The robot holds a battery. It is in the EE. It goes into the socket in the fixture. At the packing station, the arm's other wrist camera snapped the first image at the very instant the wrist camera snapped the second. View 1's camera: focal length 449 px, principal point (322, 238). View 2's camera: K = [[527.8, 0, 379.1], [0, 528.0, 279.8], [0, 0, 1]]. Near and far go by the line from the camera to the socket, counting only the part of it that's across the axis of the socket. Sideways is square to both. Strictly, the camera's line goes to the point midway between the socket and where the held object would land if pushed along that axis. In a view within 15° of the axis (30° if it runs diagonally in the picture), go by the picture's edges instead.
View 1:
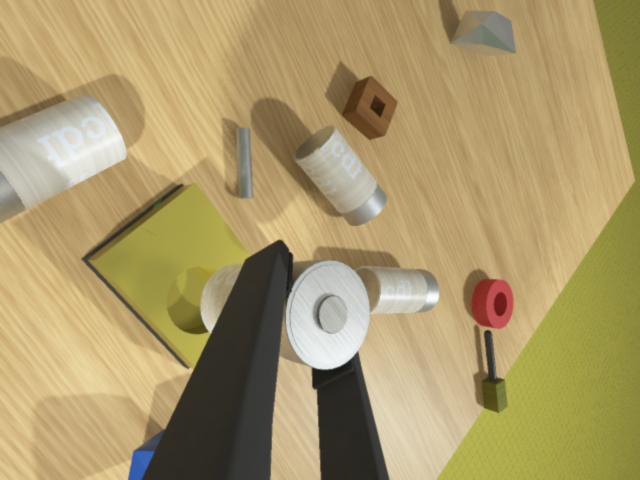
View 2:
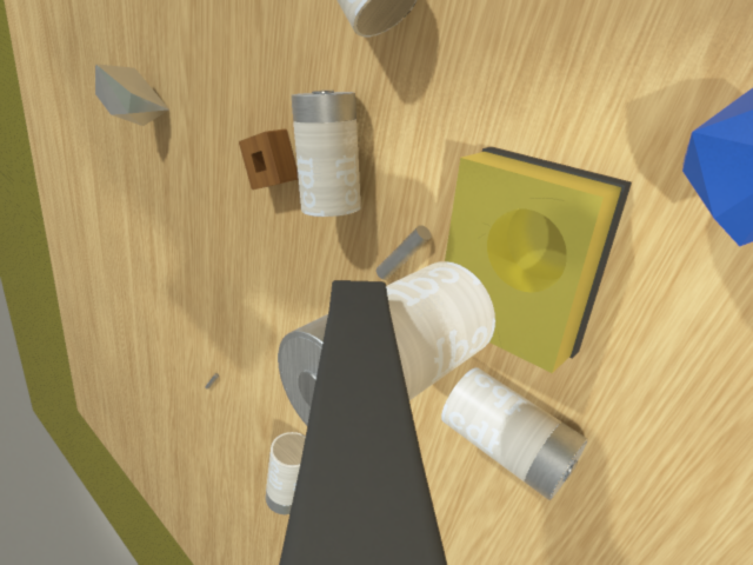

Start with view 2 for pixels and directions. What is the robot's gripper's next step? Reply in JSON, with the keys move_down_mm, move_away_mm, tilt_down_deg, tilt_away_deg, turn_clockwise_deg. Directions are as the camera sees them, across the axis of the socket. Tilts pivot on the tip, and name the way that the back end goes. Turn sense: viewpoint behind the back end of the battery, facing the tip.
{"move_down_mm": -4.7, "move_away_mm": -3.8, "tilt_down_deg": 0, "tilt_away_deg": -3, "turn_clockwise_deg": 0}
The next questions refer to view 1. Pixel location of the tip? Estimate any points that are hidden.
(238, 303)
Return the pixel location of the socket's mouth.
(200, 300)
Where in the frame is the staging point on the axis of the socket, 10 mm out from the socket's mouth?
(208, 302)
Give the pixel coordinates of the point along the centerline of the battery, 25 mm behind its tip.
(269, 306)
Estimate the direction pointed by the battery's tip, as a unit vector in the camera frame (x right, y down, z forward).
[-0.61, 0.06, 0.79]
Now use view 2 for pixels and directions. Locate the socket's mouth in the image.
(524, 251)
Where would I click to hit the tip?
(453, 307)
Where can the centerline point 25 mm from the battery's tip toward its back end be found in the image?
(405, 336)
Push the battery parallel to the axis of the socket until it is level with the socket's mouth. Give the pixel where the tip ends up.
(523, 265)
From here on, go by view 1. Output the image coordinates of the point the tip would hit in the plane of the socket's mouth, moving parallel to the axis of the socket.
(191, 292)
